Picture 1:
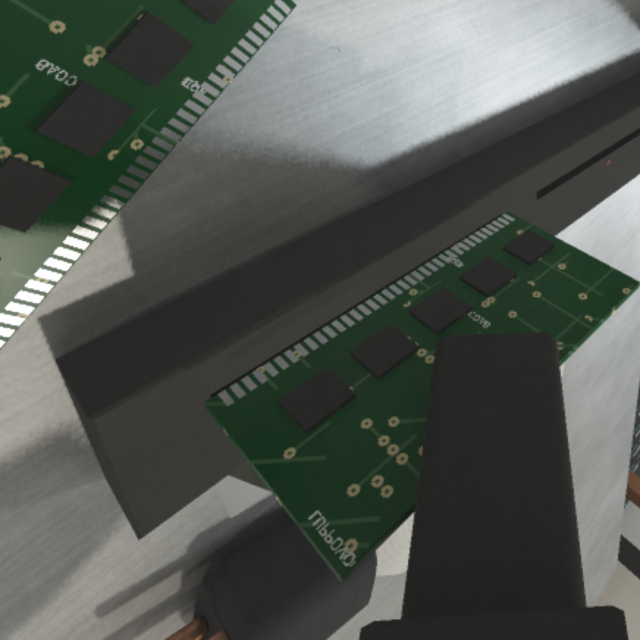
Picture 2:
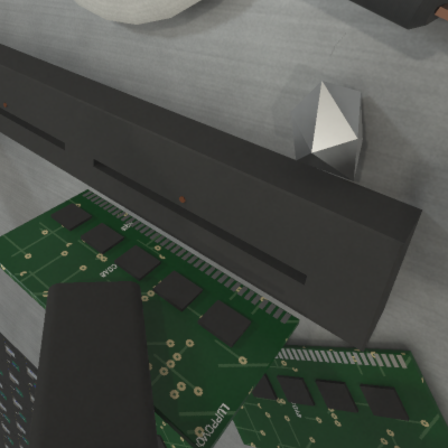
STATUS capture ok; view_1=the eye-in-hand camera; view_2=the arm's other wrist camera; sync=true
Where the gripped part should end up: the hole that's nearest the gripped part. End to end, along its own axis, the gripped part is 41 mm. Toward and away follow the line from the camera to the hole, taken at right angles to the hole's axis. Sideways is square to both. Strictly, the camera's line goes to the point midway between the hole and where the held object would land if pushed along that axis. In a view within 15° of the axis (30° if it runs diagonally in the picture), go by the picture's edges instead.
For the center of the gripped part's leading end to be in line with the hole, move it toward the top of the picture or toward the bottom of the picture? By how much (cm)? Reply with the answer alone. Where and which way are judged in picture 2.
Up, 0.68 cm
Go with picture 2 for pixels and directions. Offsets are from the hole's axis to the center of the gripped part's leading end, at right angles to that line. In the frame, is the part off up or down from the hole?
down
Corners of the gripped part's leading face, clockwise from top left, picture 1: [214, 394], [503, 213], [503, 218], [215, 401]
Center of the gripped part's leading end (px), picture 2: [175, 244]
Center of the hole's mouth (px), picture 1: [385, 291]
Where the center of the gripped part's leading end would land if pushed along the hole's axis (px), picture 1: [371, 275]
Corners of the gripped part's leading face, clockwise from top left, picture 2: [91, 190], [293, 315], [292, 319], [91, 194]
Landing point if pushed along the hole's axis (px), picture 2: [187, 235]
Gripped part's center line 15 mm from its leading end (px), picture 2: [142, 271]
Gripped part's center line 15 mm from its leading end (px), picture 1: [434, 322]
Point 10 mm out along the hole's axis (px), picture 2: [160, 225]
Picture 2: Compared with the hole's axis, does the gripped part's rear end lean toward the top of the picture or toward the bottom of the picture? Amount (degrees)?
Down, 1 degree
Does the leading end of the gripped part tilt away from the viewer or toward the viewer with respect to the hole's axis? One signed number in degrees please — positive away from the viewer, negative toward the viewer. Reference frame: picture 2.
-1
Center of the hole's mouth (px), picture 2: [181, 211]
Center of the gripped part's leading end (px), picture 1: [388, 288]
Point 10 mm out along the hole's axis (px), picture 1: [413, 312]
